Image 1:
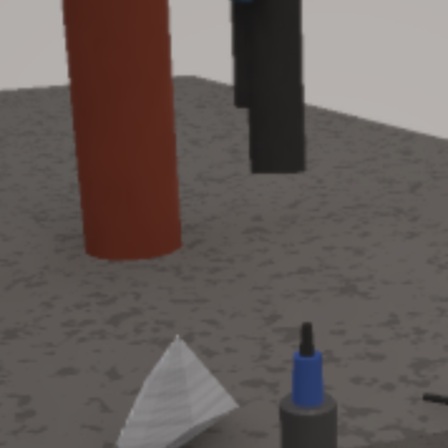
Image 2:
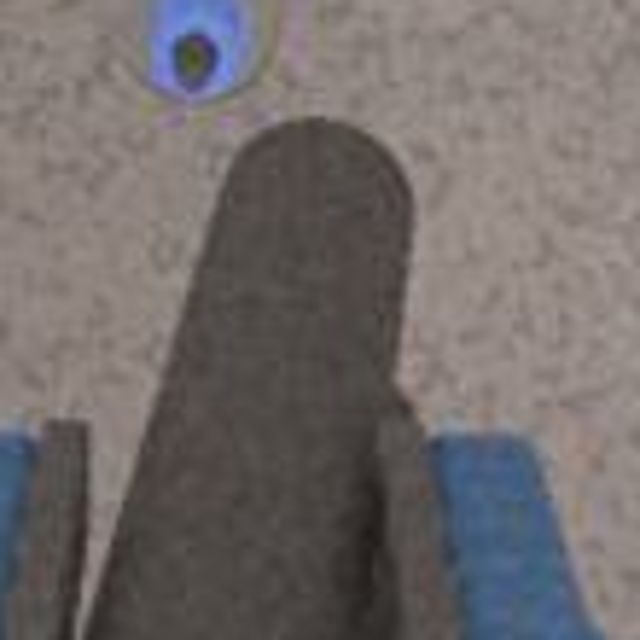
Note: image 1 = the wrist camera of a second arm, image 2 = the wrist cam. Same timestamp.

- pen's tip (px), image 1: [306, 323]
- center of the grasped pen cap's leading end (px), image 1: [278, 172]
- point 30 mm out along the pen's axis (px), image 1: [303, 168]
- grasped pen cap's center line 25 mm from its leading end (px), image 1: [273, 26]
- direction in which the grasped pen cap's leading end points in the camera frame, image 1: [0.02, 0.98, 0.20]
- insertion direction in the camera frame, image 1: [0.02, 0.93, 0.36]
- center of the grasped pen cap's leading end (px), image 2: [316, 209]
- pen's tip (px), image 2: [193, 78]
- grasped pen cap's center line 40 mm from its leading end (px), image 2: [225, 637]
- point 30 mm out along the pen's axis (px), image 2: [185, 211]
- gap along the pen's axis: 0.0303 m
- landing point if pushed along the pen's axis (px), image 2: [301, 74]
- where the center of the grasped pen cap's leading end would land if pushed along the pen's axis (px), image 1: [282, 333]

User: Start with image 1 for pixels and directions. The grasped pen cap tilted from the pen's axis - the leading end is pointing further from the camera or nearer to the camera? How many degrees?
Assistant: nearer, 9.4°

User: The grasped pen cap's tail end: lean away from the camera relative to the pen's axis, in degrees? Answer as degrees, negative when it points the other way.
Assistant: 9.4

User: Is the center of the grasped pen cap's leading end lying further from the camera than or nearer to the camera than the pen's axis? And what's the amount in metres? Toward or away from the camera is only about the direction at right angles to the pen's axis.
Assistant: nearer, 0.0047 m

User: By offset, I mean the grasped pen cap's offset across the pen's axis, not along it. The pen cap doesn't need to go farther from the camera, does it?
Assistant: Yes, it does.

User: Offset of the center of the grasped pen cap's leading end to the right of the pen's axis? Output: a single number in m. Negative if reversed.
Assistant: -0.0046
